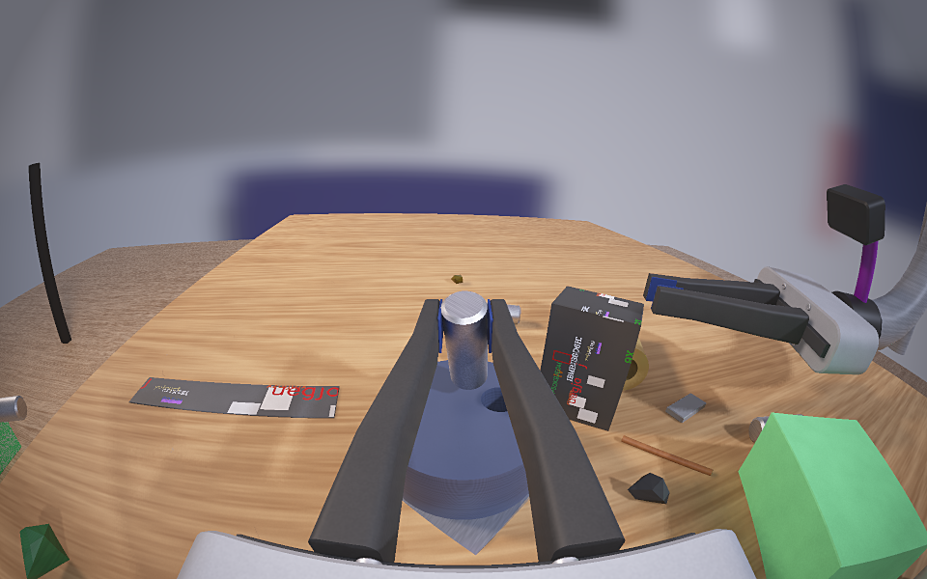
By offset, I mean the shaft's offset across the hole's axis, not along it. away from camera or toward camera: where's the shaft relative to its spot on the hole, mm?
away from camera, 5.9 mm
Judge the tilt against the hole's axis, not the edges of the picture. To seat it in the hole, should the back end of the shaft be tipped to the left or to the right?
right
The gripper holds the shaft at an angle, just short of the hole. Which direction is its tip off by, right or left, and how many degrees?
Right, 2 degrees
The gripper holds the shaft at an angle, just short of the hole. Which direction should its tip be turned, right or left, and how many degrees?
Left, 2 degrees
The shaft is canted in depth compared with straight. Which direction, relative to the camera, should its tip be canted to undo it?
Toward the camera
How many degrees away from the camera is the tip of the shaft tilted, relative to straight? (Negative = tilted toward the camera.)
19°
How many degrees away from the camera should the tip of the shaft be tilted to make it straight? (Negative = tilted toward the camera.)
-19°
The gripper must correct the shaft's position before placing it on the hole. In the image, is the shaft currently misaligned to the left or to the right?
To the left
